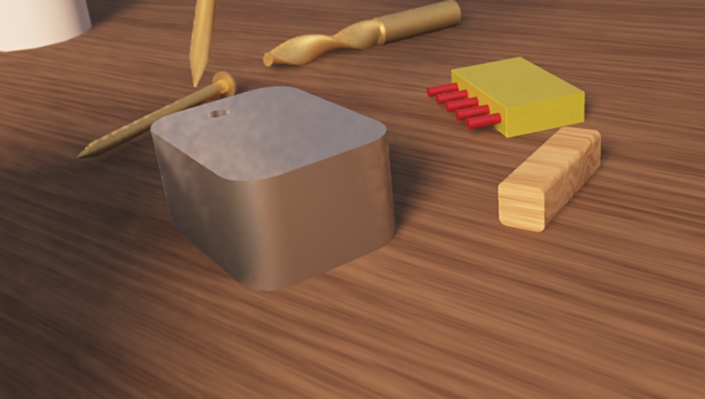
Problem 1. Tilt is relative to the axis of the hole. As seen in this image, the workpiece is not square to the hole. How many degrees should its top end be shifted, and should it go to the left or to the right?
18 degrees, to the left
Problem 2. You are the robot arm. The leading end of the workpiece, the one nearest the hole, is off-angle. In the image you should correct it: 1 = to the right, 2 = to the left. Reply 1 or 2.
1
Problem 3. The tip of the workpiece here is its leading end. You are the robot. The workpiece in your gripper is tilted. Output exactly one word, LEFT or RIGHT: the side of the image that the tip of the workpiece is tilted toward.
LEFT
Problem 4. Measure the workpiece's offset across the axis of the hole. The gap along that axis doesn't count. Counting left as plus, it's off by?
4.0 mm
